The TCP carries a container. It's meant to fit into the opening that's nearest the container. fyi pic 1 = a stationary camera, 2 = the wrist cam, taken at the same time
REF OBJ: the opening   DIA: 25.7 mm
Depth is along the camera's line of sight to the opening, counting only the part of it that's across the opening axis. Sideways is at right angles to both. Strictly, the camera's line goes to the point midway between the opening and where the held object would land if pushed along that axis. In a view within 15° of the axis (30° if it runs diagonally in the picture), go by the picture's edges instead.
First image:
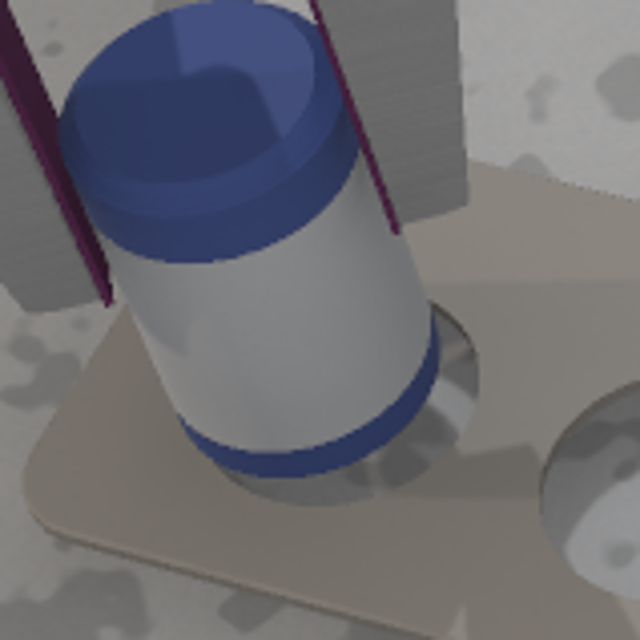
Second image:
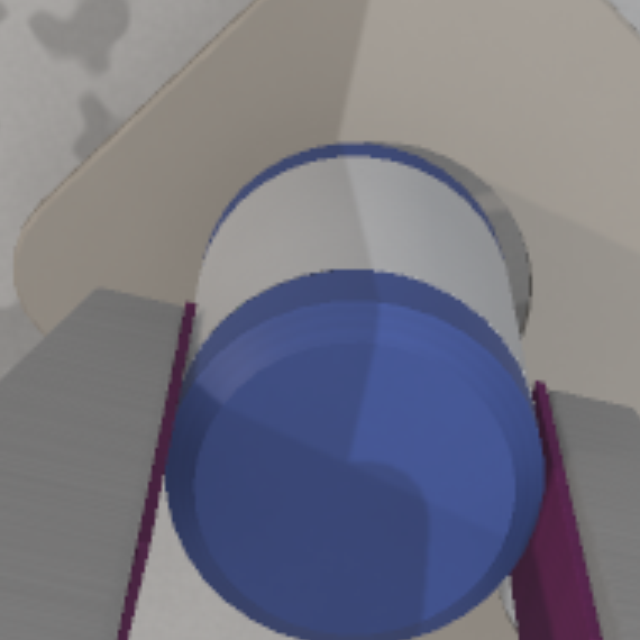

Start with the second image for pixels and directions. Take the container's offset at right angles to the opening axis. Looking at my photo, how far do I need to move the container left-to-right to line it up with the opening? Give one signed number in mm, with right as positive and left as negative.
+1.5 mm
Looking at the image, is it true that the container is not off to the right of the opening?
Yes
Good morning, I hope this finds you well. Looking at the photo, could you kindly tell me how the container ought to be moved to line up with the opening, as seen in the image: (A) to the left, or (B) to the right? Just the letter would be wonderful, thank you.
B
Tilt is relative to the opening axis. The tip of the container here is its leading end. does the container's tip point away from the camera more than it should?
yes
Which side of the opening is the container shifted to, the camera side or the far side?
The camera side, 1.7 mm.
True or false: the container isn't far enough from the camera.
True
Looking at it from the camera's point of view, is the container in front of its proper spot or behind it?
front
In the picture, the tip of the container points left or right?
right
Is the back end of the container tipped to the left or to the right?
left
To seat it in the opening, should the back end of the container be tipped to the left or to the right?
right
